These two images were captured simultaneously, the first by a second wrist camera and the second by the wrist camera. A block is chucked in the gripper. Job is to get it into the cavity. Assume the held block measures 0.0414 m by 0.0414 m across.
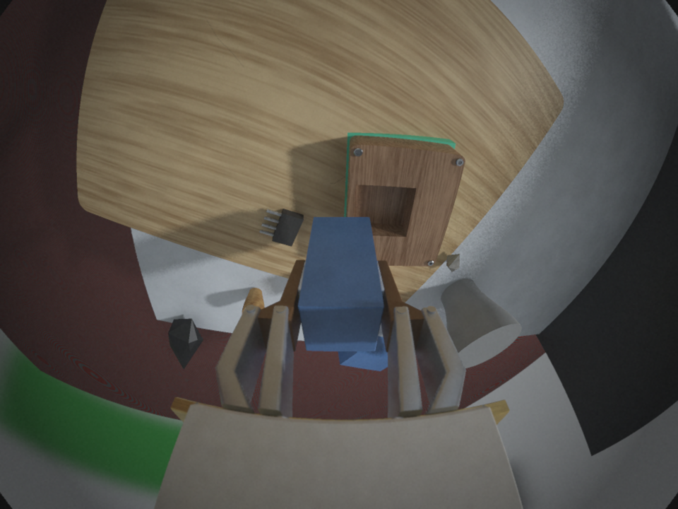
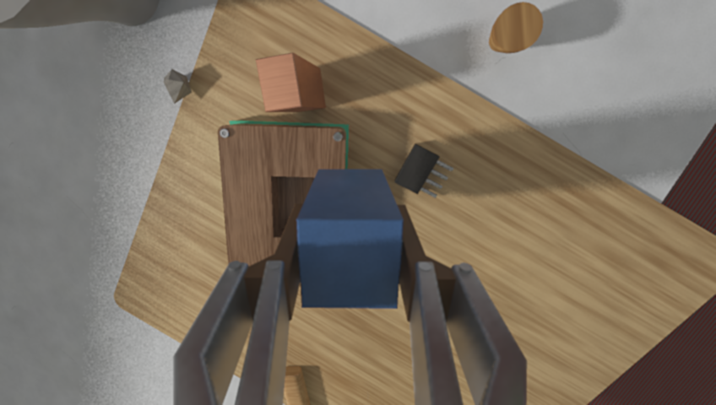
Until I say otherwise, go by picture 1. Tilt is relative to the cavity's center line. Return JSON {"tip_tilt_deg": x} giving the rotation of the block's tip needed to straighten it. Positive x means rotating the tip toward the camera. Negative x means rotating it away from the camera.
{"tip_tilt_deg": 3}
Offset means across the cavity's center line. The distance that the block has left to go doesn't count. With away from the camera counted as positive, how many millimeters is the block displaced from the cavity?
8.2 mm
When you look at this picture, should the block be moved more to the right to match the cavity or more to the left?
right
